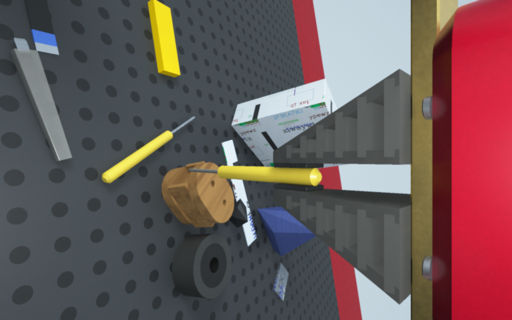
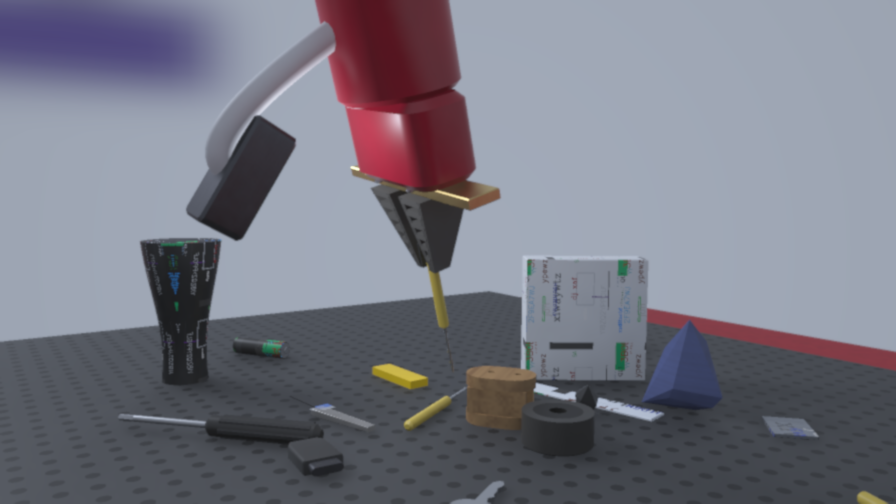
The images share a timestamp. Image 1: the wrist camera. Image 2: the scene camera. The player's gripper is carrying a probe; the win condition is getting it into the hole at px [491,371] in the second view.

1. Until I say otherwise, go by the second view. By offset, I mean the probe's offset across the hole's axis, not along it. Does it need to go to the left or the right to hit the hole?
right
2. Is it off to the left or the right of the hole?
left
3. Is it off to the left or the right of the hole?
left
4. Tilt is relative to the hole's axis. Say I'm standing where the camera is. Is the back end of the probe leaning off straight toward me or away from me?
Toward
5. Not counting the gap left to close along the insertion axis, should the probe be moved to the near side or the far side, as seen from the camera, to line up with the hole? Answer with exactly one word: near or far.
far
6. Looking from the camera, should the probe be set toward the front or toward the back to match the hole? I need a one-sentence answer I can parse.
It should be set toward the back.
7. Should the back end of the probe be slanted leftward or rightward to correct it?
It should be slanted rightward.
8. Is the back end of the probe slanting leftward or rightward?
It slants leftward.
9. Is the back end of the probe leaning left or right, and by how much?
Left, 9°
